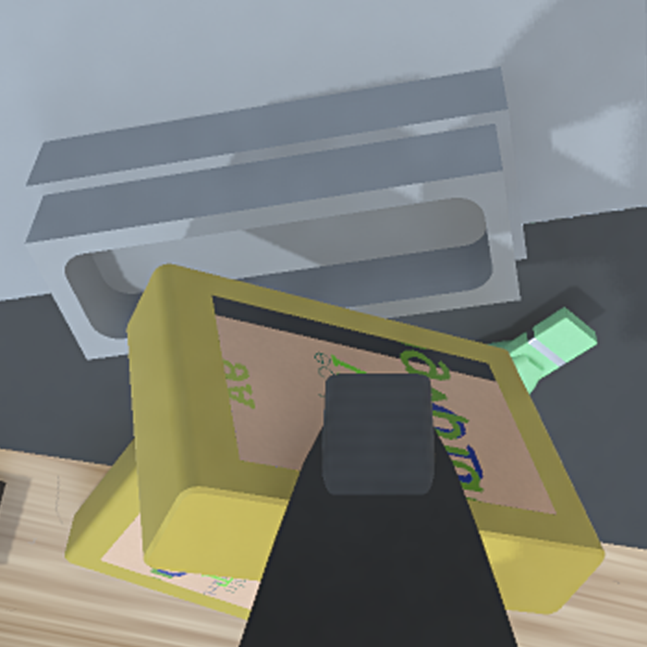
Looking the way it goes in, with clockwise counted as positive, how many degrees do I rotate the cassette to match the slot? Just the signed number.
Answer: -39

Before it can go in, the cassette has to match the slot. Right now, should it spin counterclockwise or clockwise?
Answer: counterclockwise

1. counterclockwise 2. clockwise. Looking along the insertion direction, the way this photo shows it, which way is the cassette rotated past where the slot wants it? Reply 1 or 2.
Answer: 2

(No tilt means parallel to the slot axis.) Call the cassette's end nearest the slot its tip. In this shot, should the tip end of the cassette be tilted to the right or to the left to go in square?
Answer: It should be tilted to the right.

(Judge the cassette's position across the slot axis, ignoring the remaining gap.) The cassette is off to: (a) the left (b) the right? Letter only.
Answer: b

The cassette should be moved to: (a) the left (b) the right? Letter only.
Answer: a

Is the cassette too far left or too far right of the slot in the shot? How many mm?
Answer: Right, 8 mm

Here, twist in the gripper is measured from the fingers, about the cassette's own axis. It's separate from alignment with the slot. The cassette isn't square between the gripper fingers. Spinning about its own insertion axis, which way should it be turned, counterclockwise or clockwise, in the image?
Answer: counterclockwise

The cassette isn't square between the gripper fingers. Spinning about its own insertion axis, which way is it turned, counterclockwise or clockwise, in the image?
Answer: clockwise

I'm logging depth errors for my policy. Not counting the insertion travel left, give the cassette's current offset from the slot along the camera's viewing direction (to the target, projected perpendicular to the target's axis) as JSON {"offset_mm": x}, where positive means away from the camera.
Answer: {"offset_mm": 6}

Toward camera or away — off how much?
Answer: 6 mm away from the camera.

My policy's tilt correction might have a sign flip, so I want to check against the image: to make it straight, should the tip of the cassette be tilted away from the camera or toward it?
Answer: The tip should be tilted toward the camera.

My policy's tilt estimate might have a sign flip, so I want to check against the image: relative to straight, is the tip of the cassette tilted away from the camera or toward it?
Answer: The tip is tilted away from the camera.

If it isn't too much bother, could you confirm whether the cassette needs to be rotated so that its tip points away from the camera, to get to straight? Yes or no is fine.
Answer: No
